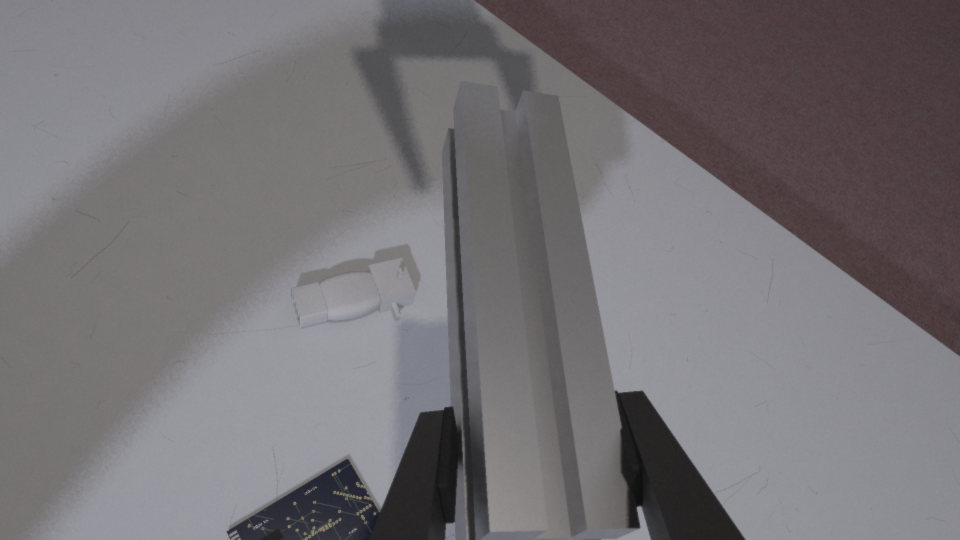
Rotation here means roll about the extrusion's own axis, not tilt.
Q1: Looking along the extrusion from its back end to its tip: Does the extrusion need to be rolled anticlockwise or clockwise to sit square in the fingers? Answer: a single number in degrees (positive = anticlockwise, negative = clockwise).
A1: 20
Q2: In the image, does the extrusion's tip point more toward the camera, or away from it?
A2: away
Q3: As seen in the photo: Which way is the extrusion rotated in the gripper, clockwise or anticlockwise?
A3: clockwise
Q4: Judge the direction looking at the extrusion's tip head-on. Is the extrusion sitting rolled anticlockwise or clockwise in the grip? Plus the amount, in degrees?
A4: anticlockwise, 20°
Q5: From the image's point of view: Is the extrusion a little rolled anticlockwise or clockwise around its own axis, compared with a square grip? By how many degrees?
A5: clockwise, 20°
